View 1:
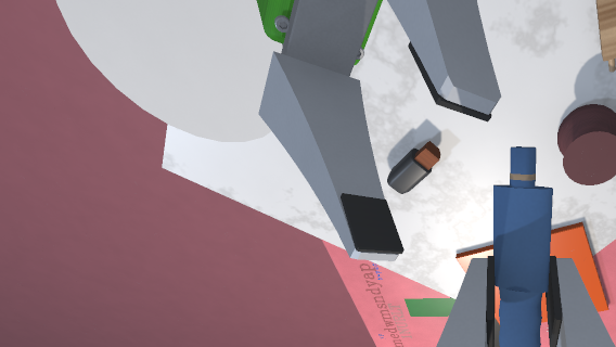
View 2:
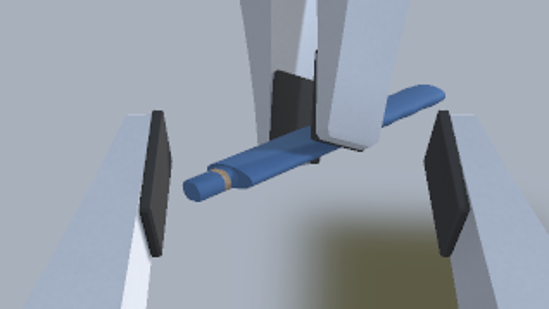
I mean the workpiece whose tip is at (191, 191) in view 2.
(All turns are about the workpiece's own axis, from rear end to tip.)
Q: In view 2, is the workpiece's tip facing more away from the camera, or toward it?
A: toward
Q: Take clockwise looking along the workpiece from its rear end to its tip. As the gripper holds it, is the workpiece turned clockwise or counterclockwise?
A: counterclockwise
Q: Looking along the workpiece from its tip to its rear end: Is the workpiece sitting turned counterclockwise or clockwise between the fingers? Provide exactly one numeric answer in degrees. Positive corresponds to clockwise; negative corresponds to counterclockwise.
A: +20
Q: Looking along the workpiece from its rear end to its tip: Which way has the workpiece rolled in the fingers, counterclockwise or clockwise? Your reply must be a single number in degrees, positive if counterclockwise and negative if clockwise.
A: +20
